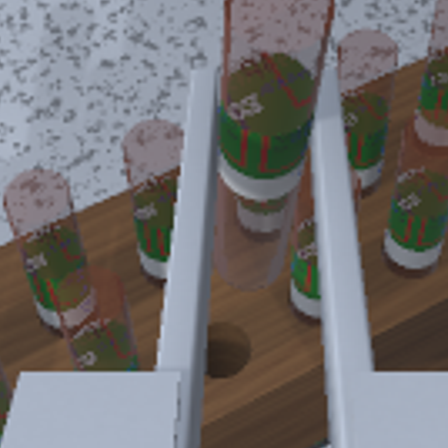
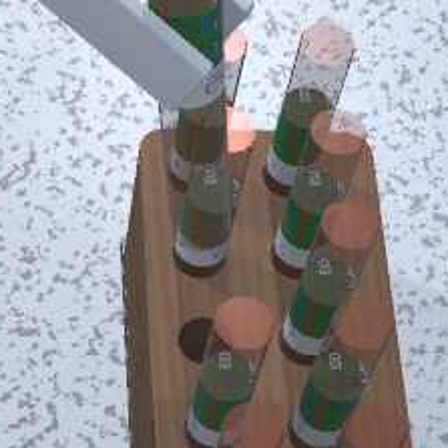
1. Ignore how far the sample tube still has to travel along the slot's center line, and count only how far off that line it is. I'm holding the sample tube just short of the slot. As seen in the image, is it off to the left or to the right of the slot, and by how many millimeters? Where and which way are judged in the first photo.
To the right, 6 mm

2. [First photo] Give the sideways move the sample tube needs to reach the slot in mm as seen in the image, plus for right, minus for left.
-6 mm

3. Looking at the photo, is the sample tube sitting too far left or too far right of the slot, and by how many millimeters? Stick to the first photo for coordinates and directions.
Too far right, 6 mm

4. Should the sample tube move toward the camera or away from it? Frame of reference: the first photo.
away

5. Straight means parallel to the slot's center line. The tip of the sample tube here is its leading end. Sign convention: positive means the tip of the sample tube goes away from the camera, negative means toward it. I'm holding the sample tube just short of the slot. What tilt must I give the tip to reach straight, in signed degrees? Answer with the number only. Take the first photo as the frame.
-10

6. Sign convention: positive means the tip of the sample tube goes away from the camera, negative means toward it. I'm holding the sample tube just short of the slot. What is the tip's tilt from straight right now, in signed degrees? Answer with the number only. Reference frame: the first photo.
10

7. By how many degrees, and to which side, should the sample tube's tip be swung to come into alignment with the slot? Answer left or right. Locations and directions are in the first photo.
2 degrees, right

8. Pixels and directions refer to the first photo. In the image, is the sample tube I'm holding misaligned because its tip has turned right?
No
